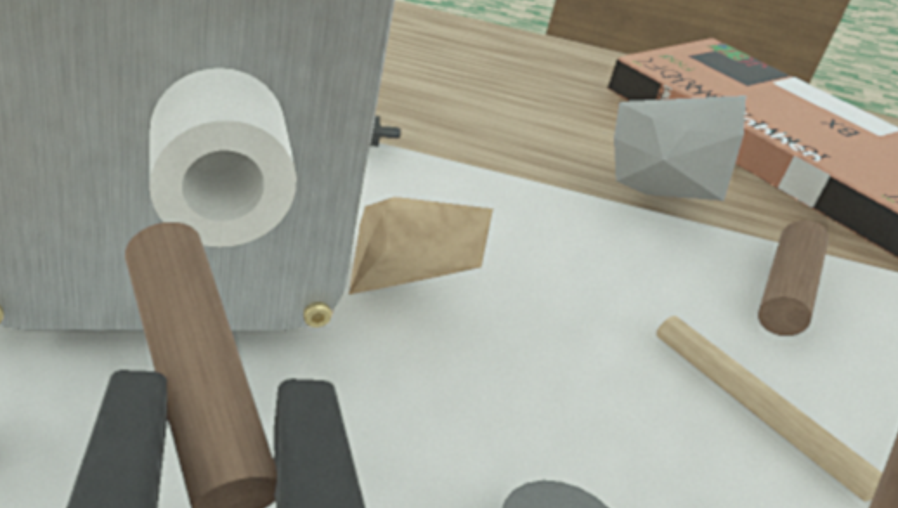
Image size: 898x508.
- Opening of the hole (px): (223, 186)
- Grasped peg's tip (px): (163, 249)
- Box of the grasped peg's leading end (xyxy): [124, 221, 201, 275]
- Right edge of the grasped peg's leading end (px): (201, 241)
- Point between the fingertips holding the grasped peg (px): (221, 407)
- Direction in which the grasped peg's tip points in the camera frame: [-0.25, -0.78, 0.57]
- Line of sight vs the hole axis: 32°
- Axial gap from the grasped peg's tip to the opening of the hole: 0.028 m
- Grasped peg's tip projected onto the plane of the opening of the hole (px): (162, 148)
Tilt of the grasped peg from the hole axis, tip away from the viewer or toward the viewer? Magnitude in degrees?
14° toward
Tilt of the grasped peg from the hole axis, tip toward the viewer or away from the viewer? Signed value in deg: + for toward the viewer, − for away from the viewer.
14
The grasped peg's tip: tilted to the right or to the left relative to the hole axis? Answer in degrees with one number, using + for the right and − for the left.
-11
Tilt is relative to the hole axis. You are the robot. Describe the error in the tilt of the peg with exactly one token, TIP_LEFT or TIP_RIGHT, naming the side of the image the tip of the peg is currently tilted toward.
TIP_LEFT
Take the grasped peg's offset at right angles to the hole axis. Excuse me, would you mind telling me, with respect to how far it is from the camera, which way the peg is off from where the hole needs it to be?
Too near the camera
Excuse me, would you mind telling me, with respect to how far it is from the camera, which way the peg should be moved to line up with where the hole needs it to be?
Farther from the camera
